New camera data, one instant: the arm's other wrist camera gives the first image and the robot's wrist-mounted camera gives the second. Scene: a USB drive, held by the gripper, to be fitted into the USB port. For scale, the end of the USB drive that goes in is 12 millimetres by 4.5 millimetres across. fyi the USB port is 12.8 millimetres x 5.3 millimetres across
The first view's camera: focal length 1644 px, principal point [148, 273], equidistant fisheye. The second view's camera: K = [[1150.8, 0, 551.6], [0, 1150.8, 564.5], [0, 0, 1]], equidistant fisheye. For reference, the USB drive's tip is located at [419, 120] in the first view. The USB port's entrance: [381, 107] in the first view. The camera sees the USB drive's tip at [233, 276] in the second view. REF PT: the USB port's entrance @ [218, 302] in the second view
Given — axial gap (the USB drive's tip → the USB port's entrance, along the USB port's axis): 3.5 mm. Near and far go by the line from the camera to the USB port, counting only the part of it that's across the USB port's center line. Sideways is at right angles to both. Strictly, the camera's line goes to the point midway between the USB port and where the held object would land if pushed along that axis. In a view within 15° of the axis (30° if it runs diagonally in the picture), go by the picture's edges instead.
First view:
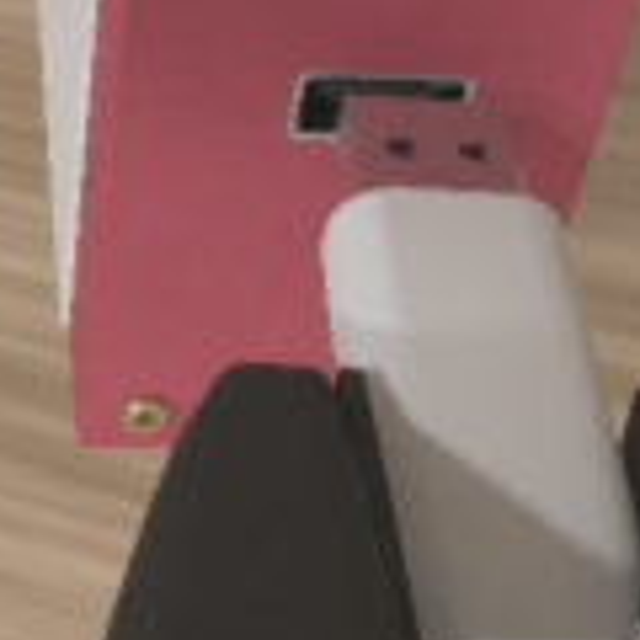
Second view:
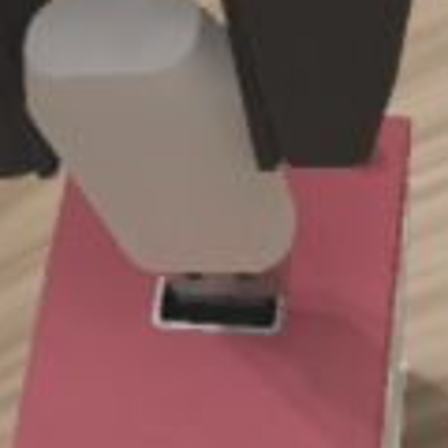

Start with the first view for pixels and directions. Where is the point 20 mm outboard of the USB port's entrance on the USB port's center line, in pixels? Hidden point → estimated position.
[440, 290]
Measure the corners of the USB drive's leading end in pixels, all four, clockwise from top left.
[344, 91], [504, 103], [490, 148], [333, 138]
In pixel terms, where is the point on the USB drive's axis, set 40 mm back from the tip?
[506, 584]
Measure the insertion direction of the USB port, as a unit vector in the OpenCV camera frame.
[-0.09, -0.68, 0.73]
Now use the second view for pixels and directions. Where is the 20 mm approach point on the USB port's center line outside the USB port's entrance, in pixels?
[191, 213]
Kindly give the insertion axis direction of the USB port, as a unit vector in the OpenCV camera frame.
[-0.14, 0.19, 0.97]
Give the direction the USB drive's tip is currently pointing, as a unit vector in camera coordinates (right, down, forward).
[-0.07, 0.13, 0.99]
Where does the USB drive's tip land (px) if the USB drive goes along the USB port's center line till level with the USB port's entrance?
[237, 290]
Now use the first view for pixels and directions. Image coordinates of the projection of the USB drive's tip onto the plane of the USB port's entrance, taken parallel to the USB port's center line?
[408, 91]
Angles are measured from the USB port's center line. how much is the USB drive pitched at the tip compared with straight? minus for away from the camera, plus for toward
+2°
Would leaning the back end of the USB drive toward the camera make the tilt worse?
No
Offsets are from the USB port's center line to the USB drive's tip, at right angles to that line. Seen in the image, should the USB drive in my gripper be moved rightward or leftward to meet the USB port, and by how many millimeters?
Leftward, 2.3 mm
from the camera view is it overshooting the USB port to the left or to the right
to the right
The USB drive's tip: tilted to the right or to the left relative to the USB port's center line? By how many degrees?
Right, 5 deg
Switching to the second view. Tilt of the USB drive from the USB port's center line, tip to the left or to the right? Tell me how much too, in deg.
Right, 5 deg
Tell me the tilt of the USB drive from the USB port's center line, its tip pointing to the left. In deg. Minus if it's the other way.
-5
